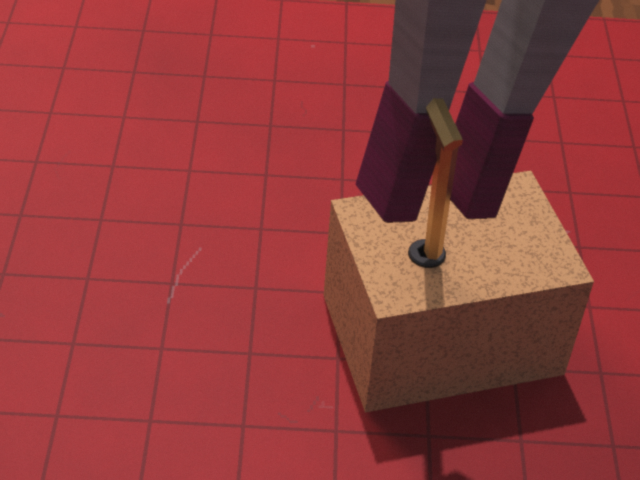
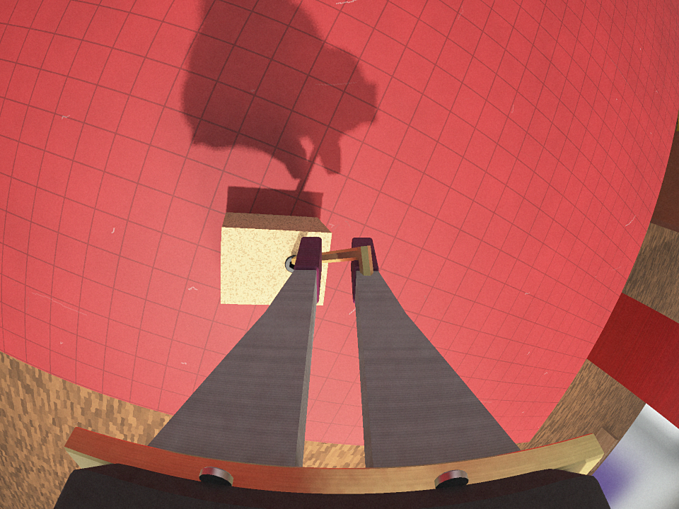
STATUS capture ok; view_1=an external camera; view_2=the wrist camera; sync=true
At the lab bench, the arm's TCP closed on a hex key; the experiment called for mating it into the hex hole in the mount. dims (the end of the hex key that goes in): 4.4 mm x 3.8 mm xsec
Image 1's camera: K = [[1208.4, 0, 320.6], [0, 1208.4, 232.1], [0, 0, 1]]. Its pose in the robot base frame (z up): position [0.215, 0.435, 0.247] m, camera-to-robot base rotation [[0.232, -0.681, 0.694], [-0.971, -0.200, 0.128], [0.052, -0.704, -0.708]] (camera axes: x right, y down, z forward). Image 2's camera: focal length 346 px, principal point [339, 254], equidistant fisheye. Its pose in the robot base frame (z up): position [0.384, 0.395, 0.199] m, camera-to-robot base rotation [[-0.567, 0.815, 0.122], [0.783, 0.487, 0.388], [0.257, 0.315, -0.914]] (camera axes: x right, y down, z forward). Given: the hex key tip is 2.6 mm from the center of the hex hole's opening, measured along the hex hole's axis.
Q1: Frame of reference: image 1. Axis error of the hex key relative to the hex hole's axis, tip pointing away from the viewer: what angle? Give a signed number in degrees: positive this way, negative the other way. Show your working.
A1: If it were straight, the hex key would be seen about 45° from end-on
It's seen about 20° from end-on
Its tail end leans 45 - 20 = 25° toward the viewer, so its tip points away from the viewer
Answer: 25

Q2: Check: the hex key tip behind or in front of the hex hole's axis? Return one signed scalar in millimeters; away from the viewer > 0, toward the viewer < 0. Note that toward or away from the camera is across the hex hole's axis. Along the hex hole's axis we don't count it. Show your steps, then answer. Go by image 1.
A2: Image 1: tip at [433, 252], hex hole at [427, 251]
Image 2: tip at [294, 260], hex hole at [294, 264]
Let g be the gap along the axis, d the offset away from image 1's camera, and s the offset to the right in image 1
s ≈ 1.4 mm
In image 1 it looks 0.0 mm out along the axis: 0.7 g + 0.71 d = 0.0
In image 2 it looks 1.1 mm across the axis (right is positive): -0.77 d - 0.64 s = 1.1
Solving: g = 2.6 mm, d = -2.6 mm
Answer: -2.6

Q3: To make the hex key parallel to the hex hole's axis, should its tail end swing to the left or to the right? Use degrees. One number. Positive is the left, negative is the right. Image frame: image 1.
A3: -1
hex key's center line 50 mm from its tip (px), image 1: [444, 167]
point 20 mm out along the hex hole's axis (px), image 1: [437, 191]
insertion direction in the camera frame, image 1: [-0.05, 0.70, 0.71]
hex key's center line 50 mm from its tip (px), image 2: [343, 255]
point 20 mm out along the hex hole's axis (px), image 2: [300, 280]
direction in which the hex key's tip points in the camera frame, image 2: [-0.46, 0.06, 0.88]
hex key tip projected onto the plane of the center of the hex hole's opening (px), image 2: [294, 259]
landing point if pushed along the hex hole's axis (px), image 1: [431, 259]
